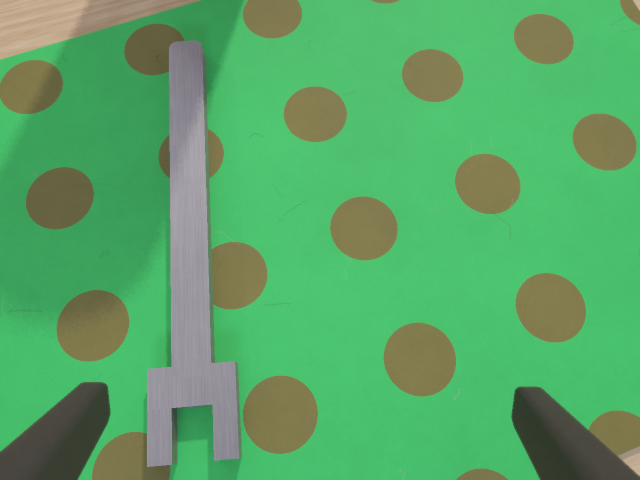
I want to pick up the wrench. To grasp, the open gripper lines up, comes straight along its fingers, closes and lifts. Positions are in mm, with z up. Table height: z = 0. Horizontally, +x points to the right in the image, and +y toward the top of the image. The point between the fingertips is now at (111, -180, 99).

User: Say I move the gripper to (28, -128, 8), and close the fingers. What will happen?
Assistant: A finger hits the wrench on the way in.
